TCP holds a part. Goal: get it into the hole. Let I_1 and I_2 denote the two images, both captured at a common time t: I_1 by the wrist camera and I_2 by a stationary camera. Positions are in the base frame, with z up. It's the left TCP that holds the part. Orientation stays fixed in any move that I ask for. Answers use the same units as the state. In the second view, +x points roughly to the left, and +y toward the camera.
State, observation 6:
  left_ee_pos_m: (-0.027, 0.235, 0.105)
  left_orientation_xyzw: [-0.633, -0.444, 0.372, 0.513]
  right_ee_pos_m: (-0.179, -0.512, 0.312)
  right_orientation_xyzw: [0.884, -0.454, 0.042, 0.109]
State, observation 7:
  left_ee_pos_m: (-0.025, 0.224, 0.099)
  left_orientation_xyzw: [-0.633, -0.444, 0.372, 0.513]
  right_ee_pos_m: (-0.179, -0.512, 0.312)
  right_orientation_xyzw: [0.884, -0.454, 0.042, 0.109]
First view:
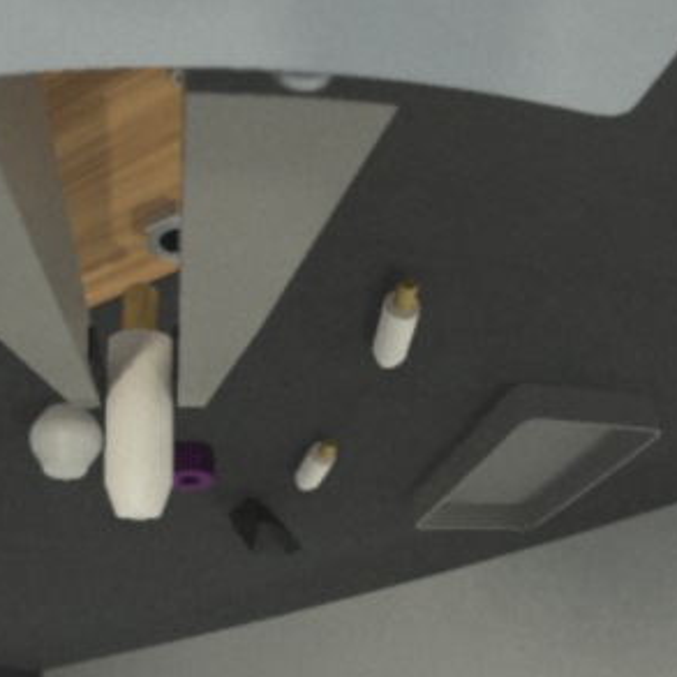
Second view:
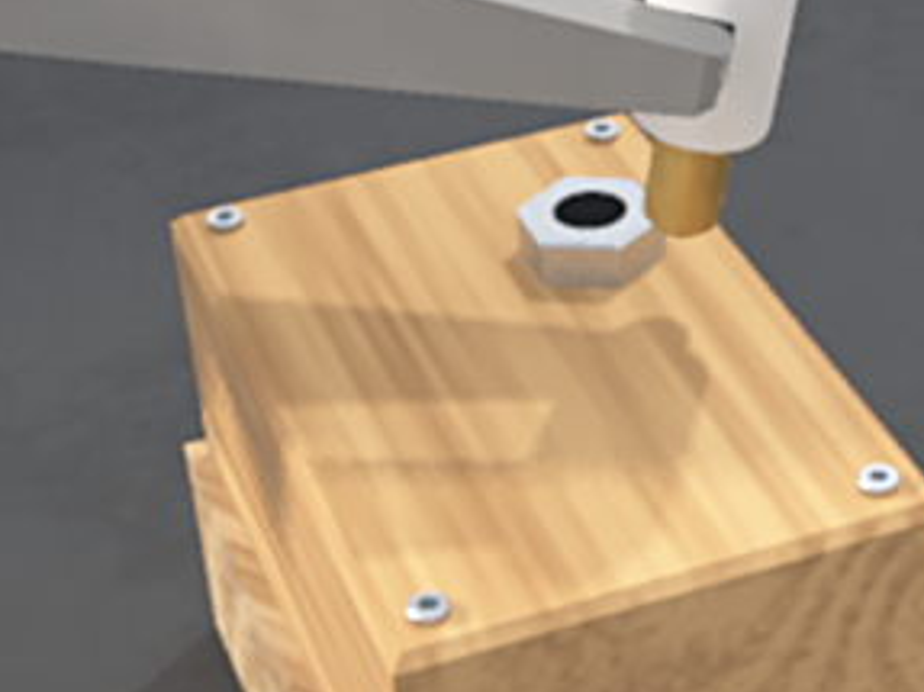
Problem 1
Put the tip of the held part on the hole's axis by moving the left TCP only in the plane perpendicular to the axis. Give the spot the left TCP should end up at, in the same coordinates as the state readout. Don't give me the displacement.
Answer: (-0.017, 0.212, 0.099)
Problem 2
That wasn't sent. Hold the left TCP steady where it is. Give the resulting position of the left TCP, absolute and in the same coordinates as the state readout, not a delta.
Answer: (-0.025, 0.224, 0.099)
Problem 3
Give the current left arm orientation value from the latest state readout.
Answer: [-0.633, -0.444, 0.372, 0.513]
